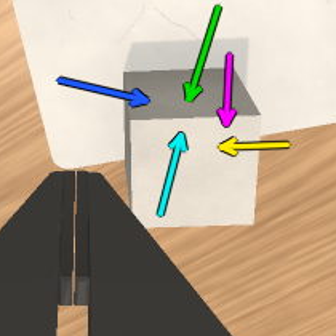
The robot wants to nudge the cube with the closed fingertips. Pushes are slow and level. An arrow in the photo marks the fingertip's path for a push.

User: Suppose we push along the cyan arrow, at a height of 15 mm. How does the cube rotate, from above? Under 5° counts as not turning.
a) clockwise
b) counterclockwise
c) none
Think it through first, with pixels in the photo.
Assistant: The push goes from (160, 214) to (181, 135).
In the photo, it goes mostly up.
The center of mass is at (185, 144). Projected to the push's height, it's at (180, 130).
The push's line passes through the center of mass.
Pushing up, through the center of mass, slides it with almost no turn.
Answer: c
